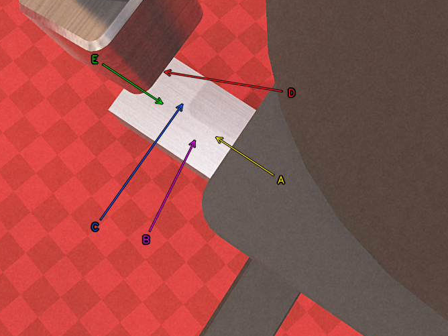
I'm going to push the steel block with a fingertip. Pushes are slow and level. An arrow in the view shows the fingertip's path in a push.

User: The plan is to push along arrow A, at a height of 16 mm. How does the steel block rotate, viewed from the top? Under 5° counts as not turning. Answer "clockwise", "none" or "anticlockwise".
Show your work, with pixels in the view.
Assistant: The push goes from [273, 175] to [216, 137].
In the view, it goes mostly left.
The center of mass is at [186, 119].
The push's line passes through the center of mass.
Pushing left, through the center of mass, slides it with almost no turn.
Answer: none
